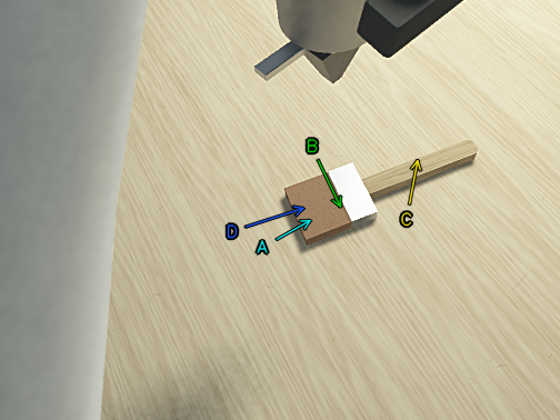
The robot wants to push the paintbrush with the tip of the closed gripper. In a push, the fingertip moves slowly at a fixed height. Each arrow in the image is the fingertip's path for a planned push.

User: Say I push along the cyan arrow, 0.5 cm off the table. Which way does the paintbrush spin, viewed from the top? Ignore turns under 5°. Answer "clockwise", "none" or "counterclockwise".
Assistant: none
